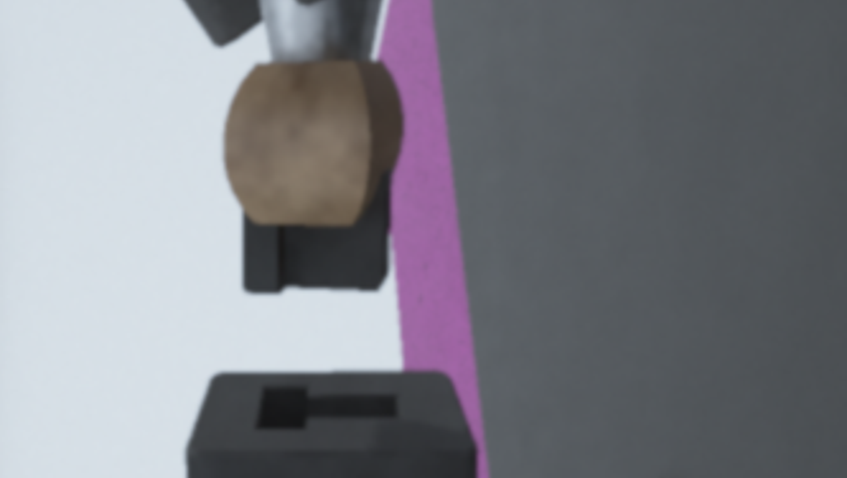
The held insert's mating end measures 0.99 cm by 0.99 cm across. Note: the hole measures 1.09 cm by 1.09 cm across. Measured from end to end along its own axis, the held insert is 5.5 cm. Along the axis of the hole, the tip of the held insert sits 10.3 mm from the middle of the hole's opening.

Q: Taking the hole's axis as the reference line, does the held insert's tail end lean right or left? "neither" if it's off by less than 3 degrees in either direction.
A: neither
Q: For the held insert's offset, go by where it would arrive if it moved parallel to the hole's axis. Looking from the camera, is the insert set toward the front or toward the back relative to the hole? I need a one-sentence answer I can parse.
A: It is set toward the front.
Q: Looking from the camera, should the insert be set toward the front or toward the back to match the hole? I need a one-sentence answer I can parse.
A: It should be set toward the back.
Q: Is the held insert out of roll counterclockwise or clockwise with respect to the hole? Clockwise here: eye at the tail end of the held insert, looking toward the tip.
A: Clockwise
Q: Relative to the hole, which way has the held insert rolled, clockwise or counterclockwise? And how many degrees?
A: 10 degrees clockwise
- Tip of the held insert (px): x=320, y=284
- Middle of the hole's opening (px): x=329, y=406
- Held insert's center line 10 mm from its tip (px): x=322, y=150
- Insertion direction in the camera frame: [0.03, 0.96, 0.27]
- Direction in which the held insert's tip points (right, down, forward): [0.01, 0.96, 0.27]
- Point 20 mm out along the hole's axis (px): x=328, y=152
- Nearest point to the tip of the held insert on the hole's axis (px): x=328, y=279
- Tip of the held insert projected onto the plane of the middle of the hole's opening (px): x=321, y=412
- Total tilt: 1 degree
